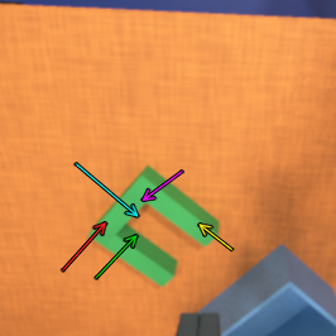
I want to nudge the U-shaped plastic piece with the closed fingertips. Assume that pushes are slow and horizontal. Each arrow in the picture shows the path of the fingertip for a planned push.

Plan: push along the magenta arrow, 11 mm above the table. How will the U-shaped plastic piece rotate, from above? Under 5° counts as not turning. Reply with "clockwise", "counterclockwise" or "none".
counterclockwise
